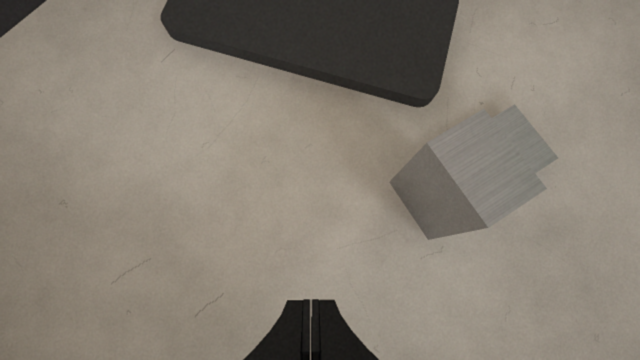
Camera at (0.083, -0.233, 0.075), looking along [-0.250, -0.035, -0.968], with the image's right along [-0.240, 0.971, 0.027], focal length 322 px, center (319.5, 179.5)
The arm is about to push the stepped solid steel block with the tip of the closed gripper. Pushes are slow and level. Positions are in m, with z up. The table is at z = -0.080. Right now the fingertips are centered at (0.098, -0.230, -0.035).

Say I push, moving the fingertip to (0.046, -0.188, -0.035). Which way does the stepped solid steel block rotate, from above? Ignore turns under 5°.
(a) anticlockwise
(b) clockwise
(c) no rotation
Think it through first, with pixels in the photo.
The push goes from (310, 313) to (460, 190).
In the photo, it goes mostly right.
The center of mass is at (463, 176). Projected to the push's height, it's at (492, 160).
The push's line passes through the center of mass.
Pushing right, through the center of mass, slides it with almost no turn.
Answer: c
